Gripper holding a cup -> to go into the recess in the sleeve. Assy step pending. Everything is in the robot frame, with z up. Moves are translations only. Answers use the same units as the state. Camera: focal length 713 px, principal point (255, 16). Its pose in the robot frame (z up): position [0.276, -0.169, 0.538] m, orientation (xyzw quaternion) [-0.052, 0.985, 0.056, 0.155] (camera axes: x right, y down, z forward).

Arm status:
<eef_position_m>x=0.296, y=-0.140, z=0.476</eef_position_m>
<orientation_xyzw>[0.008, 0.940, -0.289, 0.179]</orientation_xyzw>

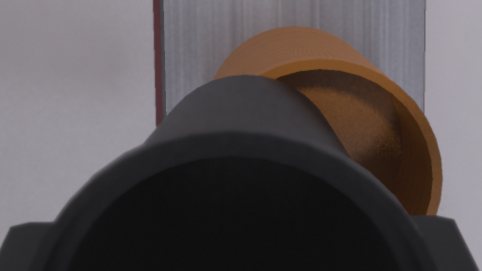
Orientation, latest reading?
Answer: [0.008, 0.940, -0.289, 0.179]
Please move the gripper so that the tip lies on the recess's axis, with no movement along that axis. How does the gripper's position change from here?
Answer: x=-0.010, y=0.002, z=-0.003
